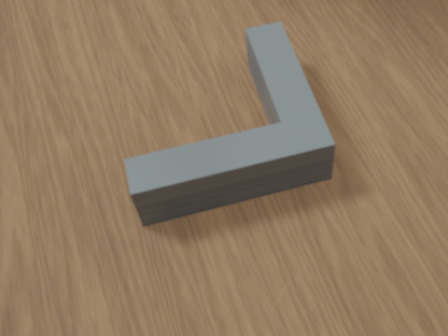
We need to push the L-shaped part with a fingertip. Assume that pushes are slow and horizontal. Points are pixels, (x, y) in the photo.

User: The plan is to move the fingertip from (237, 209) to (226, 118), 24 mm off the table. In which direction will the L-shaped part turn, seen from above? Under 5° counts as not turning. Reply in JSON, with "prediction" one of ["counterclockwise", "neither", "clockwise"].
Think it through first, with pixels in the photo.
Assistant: In the photo, it goes mostly up.
The center of mass is at (254, 132). Projected to the push's height, it's at (253, 123).
The push's line passes left of the center of mass.
Pushing up, left of the center of mass, turns it clockwise.
Answer: {"prediction": "clockwise"}
